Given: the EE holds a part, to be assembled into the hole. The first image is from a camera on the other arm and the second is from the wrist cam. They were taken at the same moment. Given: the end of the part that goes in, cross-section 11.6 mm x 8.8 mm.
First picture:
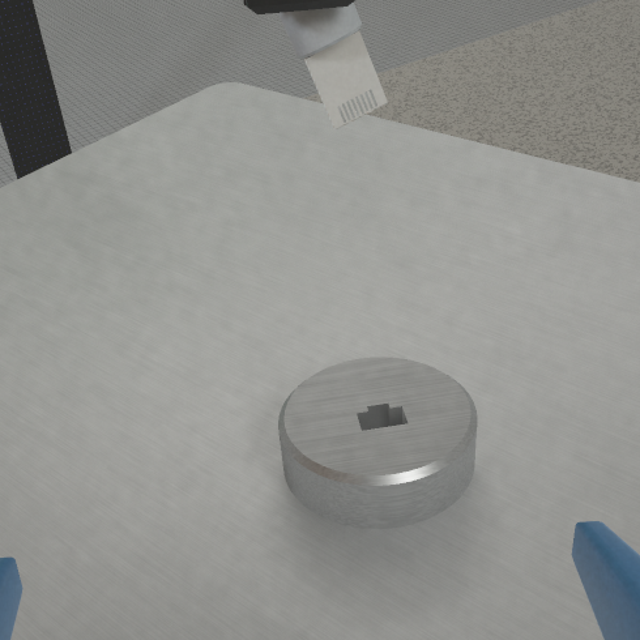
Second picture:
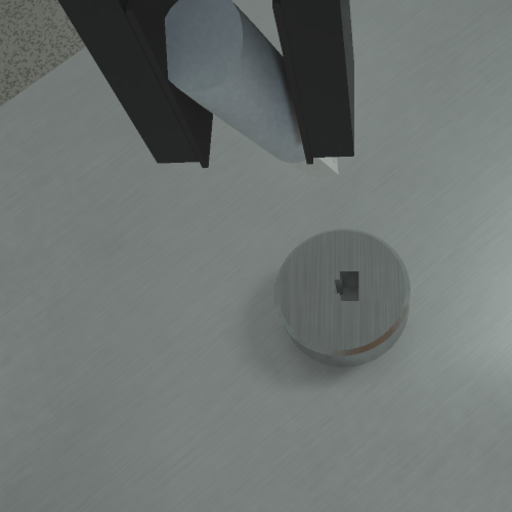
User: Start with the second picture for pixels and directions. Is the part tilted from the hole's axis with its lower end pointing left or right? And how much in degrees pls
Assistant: Right, 17 deg

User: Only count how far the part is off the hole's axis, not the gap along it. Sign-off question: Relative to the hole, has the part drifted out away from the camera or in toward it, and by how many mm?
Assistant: In toward the camera, 3 mm

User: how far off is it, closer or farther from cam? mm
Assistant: closer, 3 mm

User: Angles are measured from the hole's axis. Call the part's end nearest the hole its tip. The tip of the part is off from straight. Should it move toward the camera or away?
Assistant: toward

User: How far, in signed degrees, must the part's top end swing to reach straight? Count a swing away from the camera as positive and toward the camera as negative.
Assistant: +16°
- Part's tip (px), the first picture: (359,114)
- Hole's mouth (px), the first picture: (382,418)
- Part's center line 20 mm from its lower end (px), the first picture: (319,17)
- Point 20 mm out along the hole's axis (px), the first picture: (380,357)
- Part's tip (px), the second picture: (323,151)
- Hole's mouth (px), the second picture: (349,286)
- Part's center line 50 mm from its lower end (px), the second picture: (200,42)
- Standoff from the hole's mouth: 82 mm
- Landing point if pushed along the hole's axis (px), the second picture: (349,292)
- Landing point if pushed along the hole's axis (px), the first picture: (371,420)

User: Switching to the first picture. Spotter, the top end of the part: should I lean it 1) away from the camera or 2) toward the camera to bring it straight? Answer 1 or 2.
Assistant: 2

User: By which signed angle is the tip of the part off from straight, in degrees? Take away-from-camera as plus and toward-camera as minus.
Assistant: -12°

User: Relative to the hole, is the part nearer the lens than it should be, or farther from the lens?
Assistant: Nearer

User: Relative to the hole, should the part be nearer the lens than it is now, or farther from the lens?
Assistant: Farther

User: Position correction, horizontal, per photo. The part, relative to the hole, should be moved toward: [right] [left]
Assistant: Right
